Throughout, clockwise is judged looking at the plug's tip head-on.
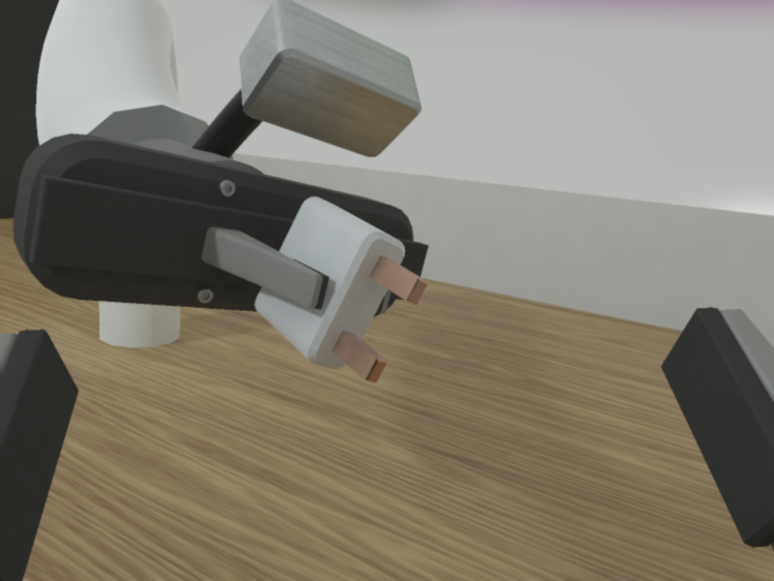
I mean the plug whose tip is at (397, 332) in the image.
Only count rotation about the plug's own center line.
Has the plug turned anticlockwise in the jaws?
no
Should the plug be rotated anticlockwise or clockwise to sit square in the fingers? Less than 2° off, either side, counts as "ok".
anticlockwise
